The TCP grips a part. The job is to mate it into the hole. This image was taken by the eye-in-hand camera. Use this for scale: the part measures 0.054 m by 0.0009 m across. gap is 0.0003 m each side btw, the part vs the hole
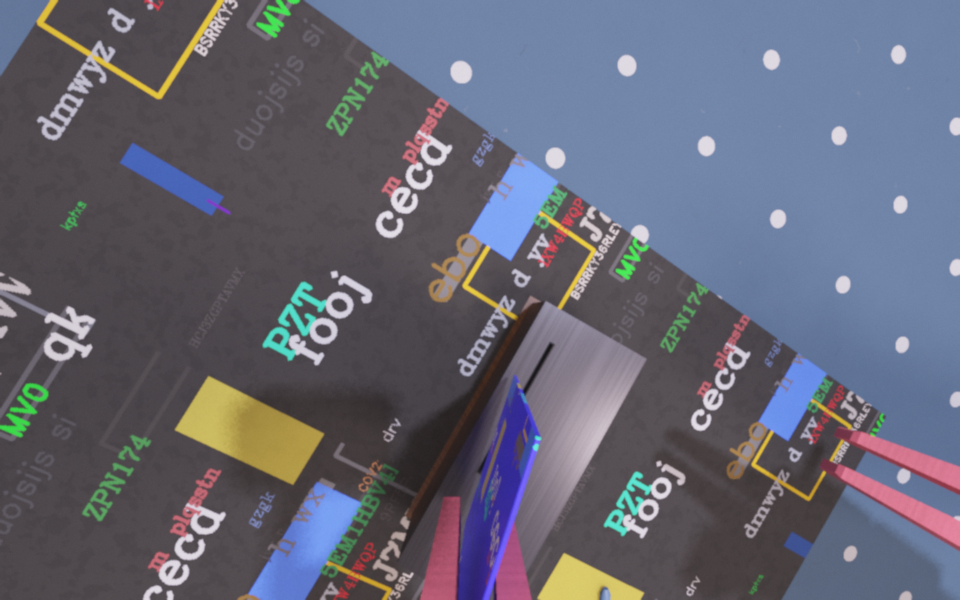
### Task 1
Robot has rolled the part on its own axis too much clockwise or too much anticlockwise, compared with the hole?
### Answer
anticlockwise
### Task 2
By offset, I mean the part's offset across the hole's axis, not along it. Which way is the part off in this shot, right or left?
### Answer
It's off to the left.
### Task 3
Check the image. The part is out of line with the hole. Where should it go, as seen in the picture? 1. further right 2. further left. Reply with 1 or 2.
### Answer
1
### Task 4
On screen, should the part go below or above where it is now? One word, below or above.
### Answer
above
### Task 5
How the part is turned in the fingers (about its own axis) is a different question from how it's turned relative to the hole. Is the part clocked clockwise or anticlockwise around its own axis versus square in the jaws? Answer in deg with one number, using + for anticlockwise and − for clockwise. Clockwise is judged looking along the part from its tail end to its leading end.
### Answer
-18
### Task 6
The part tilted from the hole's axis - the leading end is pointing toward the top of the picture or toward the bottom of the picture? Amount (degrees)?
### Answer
Down, 2 deg
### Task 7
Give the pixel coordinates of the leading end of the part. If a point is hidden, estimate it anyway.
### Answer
(491, 449)
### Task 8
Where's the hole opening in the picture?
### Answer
(515, 408)
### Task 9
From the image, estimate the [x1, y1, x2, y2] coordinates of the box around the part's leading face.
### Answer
[466, 378, 515, 520]
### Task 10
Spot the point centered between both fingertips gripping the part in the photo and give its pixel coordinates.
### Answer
(476, 511)
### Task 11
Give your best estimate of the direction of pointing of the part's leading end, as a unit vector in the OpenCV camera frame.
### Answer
[0.03, 0.05, 1.00]
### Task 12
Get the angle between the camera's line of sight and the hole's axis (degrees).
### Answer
13 deg
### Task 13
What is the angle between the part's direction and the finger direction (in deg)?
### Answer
25 deg
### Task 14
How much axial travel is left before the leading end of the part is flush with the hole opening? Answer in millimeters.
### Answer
Can't tell exactly from nearly end-on: about 2 to 20 mm. A side view would help.
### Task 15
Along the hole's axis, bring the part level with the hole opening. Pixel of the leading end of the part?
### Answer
(490, 442)
